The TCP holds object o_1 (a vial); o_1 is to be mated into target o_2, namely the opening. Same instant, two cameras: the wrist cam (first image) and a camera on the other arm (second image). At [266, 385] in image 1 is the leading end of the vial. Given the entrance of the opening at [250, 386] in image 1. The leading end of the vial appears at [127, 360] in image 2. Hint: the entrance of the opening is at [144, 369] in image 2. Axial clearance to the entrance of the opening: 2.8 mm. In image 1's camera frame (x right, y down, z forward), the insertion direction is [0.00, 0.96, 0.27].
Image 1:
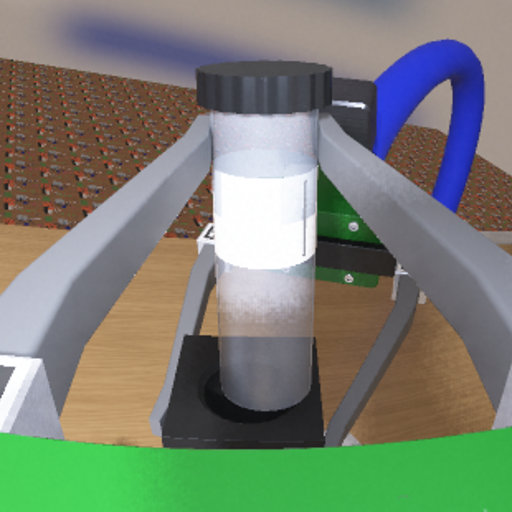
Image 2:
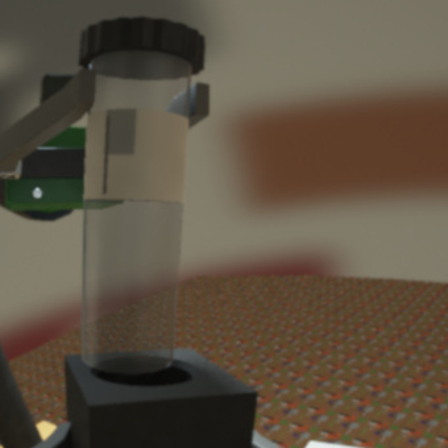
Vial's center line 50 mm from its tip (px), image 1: [265, 247]
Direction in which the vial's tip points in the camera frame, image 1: [0.01, 0.98, 0.20]
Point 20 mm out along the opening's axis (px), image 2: [146, 307]
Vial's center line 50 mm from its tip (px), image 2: [133, 200]
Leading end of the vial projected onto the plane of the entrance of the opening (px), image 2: [127, 368]
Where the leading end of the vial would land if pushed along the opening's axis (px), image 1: [266, 391]

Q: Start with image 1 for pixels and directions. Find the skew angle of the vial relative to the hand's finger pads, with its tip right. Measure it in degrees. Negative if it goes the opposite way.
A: 0

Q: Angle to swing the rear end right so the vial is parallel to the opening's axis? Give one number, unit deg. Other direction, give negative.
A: 0

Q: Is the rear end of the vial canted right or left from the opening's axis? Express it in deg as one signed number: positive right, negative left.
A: 0

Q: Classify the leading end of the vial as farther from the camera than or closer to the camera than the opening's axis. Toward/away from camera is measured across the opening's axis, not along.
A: Closer

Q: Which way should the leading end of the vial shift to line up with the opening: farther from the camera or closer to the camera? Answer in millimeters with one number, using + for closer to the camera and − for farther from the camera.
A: -2.3

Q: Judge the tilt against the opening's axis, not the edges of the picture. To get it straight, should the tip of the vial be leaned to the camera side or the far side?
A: Lean it 4° to the far side.

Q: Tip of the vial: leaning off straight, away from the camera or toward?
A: Toward

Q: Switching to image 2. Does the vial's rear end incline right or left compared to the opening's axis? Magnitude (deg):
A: Right, 1°

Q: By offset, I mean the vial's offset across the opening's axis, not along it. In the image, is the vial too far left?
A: Yes

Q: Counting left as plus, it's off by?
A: 5.6 mm

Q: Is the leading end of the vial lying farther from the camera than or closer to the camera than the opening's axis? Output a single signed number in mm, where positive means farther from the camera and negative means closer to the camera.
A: 0.6
